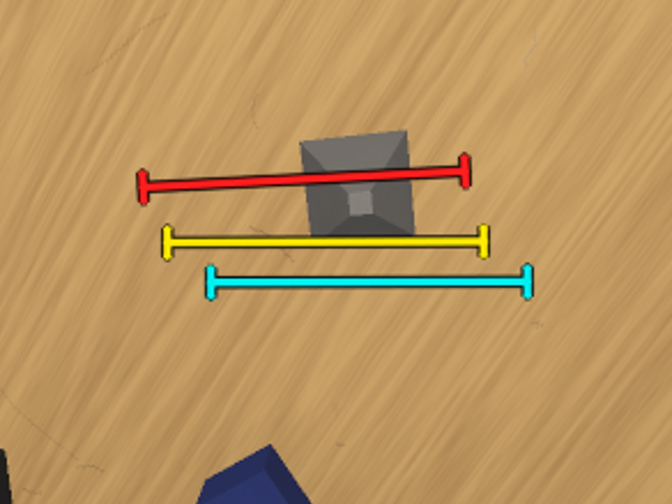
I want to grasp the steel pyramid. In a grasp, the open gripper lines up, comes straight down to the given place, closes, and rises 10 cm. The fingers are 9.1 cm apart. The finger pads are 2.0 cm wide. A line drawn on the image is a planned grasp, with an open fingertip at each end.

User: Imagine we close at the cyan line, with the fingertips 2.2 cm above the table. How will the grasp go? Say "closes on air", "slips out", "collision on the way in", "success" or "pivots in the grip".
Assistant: closes on air
